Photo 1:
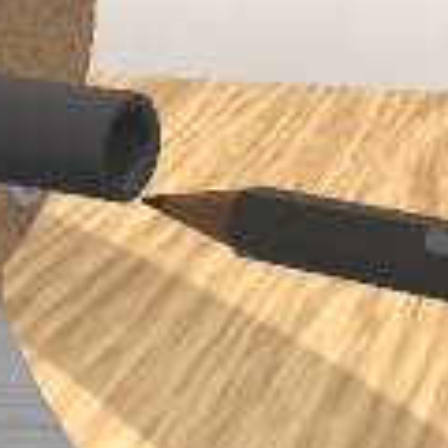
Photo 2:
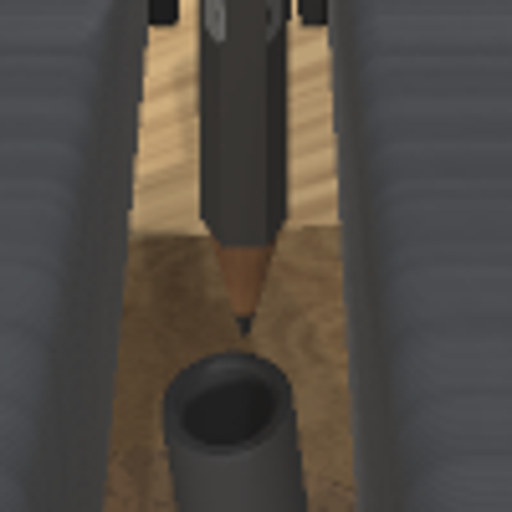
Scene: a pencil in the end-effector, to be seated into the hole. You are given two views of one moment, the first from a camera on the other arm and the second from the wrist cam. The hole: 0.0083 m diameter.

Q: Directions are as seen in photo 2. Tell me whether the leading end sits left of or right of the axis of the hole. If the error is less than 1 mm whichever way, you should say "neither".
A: Right
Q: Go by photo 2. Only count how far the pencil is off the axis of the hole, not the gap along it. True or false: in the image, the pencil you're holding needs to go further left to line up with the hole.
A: True
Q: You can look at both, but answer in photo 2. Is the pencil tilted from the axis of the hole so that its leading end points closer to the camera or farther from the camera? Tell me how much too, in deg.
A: 1° farther
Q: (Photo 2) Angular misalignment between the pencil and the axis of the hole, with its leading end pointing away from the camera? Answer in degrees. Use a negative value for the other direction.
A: 1
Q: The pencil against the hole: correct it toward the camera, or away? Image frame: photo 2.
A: toward the camera
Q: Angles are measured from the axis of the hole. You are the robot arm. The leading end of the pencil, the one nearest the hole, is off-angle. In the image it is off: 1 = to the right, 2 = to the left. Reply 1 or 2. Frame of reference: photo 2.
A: 2
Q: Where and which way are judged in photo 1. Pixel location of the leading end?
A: [144, 199]
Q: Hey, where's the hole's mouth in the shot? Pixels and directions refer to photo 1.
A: [132, 147]
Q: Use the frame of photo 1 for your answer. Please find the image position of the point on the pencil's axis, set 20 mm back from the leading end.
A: [304, 231]
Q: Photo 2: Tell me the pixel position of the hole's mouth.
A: [226, 401]
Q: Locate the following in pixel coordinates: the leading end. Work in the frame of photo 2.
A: [245, 333]
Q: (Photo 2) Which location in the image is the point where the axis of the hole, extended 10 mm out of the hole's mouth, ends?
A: [213, 318]
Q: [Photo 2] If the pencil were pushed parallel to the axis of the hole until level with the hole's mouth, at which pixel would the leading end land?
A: [248, 356]
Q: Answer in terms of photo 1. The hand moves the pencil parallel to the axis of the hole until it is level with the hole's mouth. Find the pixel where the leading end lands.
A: [121, 195]
